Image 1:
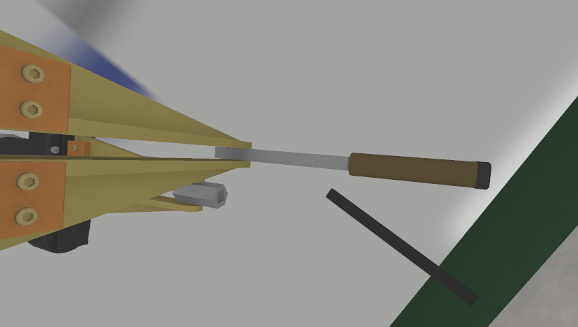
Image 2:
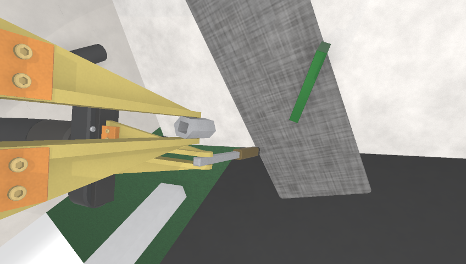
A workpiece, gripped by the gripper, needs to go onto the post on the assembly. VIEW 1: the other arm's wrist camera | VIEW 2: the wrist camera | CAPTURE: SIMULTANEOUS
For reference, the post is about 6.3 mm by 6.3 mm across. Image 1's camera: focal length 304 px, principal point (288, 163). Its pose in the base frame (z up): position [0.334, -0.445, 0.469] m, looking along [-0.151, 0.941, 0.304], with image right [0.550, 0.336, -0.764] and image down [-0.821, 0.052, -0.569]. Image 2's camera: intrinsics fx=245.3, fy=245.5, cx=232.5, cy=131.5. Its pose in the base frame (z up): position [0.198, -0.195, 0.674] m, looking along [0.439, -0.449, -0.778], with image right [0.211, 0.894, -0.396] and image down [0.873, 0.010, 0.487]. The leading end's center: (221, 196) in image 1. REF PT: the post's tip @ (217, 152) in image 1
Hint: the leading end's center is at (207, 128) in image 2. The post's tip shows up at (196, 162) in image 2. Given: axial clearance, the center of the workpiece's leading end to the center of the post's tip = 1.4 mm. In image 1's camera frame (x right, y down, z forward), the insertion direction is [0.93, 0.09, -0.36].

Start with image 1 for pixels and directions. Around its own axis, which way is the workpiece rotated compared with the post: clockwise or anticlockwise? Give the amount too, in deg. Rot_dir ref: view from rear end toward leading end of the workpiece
12 degrees clockwise
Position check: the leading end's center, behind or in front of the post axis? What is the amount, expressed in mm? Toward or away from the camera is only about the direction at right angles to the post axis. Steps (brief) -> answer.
Image 1: leading end at (221, 196), post at (217, 152)
Image 2: leading end at (207, 128), post at (196, 162)
Let g be the gap along the axis, d the offset away from image 1's camera, and s the offset downward in image 1
s ≈ 24.7 mm
In image 1 it looks -4.2 mm out along the axis: 0.83 g - 0.56 d + 0.05 s = -4.2
In image 2 it looks -12.1 mm out along the axis: 0.57 g - 0.81 d - 0.13 s = -12.1
Solving: g = 1.6 mm, d = 12.1 mm
=> 12.1 mm behind
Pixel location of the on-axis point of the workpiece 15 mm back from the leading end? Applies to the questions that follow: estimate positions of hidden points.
(200, 193)
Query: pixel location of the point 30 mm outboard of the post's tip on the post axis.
(174, 148)
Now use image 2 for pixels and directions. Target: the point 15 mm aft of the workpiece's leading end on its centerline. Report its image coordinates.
(196, 127)
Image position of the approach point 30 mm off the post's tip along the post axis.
(169, 166)
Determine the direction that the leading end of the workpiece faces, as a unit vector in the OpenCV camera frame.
[0.41, 0.00, 0.91]
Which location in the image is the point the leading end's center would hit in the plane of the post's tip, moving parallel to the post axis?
(208, 128)
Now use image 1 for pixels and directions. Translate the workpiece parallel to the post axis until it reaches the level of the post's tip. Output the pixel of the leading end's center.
(223, 196)
